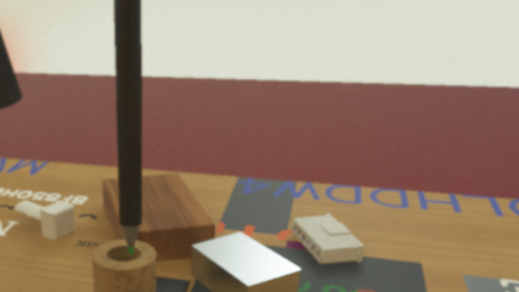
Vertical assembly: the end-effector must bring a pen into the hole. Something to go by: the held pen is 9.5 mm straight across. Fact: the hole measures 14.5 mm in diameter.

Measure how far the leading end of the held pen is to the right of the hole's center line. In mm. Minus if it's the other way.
3.0
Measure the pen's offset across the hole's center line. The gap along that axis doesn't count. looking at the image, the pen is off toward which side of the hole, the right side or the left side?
the right side
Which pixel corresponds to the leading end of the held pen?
(131, 254)
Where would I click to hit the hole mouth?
(124, 253)
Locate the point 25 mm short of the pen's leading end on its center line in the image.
(130, 198)
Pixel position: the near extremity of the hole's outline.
(124, 261)
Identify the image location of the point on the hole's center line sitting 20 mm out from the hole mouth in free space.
(123, 209)
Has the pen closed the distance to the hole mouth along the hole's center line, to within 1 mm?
Yes
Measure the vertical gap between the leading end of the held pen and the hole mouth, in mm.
0.2
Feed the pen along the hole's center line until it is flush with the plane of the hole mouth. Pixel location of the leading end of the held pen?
(131, 254)
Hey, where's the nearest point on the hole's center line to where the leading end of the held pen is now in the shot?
(124, 253)
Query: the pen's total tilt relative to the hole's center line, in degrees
0
